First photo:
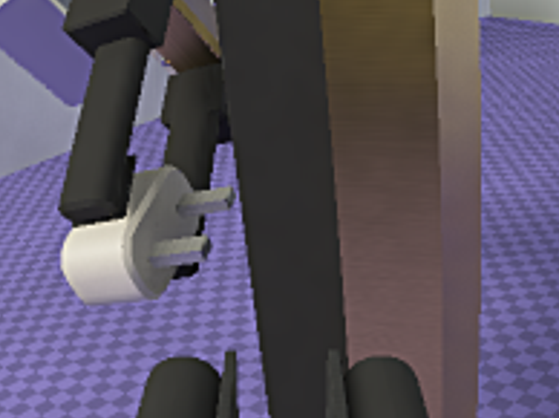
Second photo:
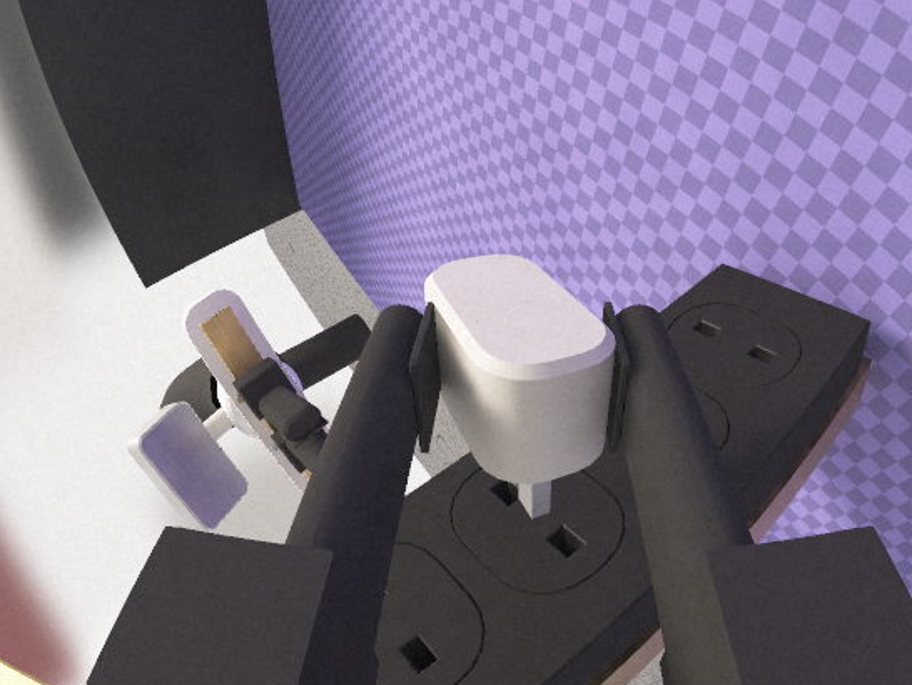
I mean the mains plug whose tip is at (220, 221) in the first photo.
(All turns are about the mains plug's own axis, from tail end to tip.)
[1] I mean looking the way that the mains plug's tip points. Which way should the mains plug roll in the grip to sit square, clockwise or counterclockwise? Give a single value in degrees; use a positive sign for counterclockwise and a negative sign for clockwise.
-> -23.9
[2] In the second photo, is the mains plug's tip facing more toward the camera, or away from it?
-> away
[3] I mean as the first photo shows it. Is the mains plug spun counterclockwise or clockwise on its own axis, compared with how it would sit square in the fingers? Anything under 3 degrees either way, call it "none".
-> clockwise
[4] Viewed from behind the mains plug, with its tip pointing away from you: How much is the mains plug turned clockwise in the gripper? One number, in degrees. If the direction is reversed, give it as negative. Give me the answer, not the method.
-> -23.9
